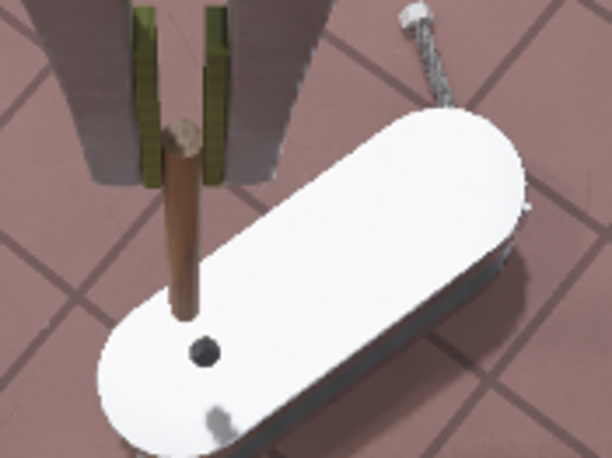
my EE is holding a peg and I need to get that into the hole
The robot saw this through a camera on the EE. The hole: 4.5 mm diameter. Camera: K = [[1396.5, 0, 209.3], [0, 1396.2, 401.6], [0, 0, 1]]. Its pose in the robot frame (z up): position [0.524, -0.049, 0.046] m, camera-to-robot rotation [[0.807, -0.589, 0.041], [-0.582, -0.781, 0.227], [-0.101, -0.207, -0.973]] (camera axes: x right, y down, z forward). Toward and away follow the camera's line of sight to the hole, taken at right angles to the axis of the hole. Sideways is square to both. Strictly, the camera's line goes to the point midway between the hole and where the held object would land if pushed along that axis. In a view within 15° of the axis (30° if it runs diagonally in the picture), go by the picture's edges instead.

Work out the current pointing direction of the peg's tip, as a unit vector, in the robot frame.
[-0.14, 0.00, -0.99]

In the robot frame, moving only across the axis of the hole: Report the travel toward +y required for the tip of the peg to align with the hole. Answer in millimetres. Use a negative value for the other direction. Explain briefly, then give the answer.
Move to the right ≈ 0.0 mm, along [0.97, -0.23, 0.00]
Move away from the viewer ≈ 0.0 mm, along [0.23, 0.97, 0.00]
y: 0.0 × -0.23 + 0.0 × 0.97 = 0.0 mm
Answer: 0.0

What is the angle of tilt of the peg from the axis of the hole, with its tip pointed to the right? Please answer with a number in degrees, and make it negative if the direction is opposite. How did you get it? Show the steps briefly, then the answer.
Tip at (185, 307)
30 mm back along its center line: (183, 212)
If it were straight, that would be at (152, 233)
The difference has a component of 36.5 px to the right
At about 9.12 px/mm, that's 36.5 / 9.12 = 4.0 mm
Its back end leans asin(4.0 / 30) = 8° that way, so its tip points to the left
Answer: -8

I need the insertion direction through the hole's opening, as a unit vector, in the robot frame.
[0.00, 0.00, -1.00]

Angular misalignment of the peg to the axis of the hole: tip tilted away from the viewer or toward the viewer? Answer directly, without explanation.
toward
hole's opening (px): (204, 352)
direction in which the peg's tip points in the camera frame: [-0.01, 0.28, 0.96]
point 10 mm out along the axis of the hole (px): (197, 334)
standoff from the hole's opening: 23.9 mm
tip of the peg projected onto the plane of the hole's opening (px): (204, 352)
